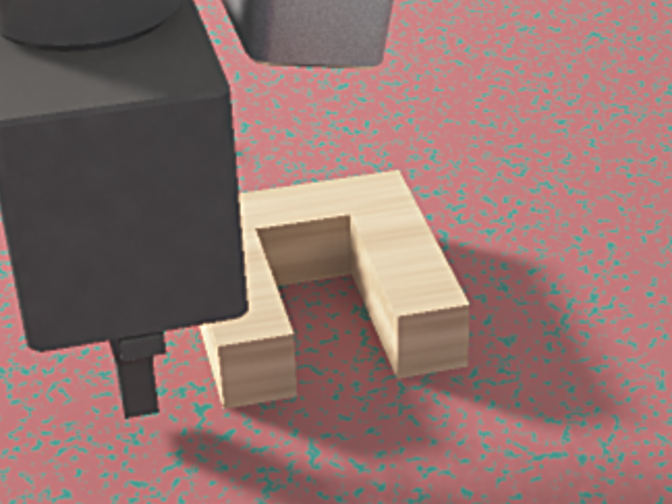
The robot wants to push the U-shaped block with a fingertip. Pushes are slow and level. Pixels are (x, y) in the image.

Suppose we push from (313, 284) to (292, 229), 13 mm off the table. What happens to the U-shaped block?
It slides along with almost no turn.
